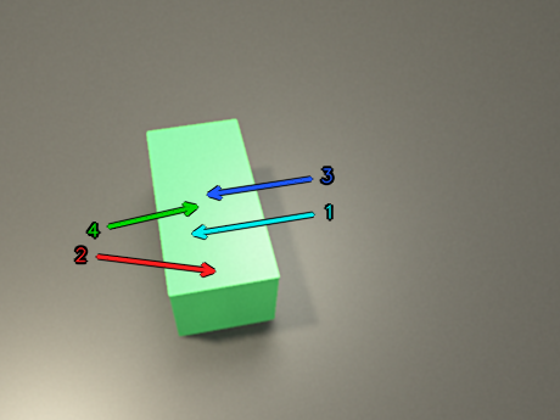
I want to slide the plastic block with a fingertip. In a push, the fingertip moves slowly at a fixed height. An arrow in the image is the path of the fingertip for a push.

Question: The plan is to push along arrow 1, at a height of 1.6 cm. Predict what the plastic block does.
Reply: It slides along with almost no turn.
